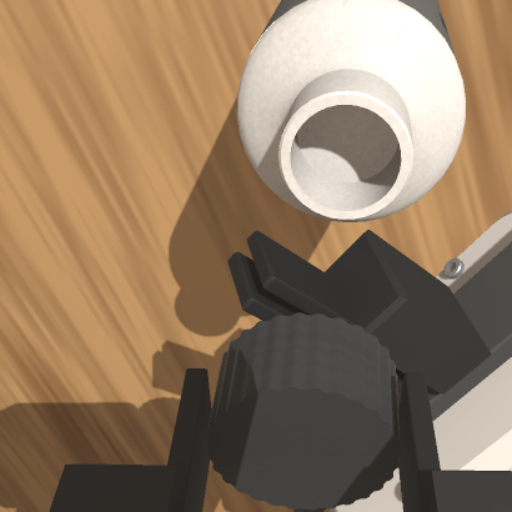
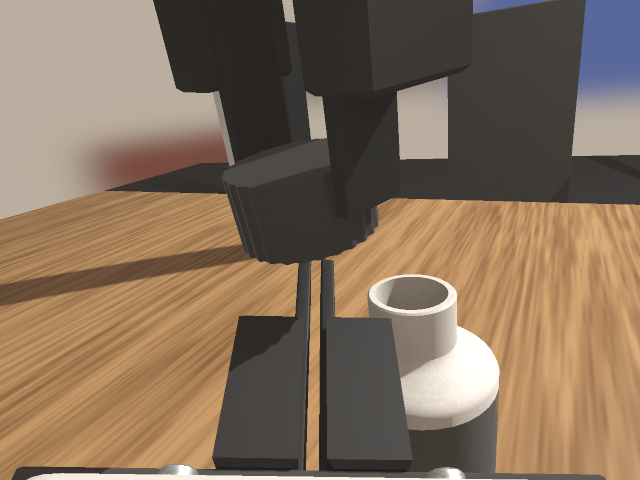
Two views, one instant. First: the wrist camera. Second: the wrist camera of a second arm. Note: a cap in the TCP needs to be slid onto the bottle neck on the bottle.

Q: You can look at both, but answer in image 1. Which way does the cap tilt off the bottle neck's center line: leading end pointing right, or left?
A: left

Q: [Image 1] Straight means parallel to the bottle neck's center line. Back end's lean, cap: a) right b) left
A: a

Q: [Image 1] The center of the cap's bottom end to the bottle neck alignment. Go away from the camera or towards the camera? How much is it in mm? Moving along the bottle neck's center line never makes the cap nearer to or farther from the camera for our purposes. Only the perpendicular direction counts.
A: 27.6 mm towards

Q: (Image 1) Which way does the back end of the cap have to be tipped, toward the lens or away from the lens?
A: Toward the lens

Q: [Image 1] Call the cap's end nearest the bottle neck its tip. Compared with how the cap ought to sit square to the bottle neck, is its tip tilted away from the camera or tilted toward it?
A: Toward it
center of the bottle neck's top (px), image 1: (345, 160)
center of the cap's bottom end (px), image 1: (308, 379)
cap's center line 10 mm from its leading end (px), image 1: (304, 427)
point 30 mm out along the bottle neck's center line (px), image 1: (336, 244)
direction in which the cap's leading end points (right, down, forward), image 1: [0.05, -0.68, 0.73]
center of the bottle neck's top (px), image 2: (411, 292)
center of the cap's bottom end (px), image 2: (310, 228)
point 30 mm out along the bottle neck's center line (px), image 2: (406, 177)
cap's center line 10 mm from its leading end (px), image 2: (300, 183)
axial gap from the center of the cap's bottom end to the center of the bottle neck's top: 24.8 mm
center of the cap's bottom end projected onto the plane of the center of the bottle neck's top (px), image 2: (322, 332)
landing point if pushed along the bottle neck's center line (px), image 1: (319, 298)
